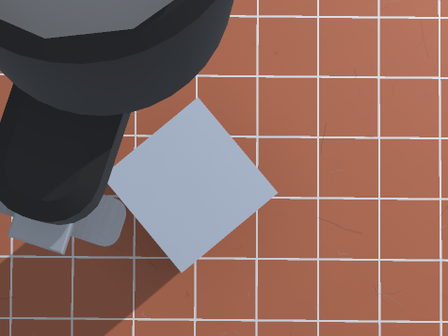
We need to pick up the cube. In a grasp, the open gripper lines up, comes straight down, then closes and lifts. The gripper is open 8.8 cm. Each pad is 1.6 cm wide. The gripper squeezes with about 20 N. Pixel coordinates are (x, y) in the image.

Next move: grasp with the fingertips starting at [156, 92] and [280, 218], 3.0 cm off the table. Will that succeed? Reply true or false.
true
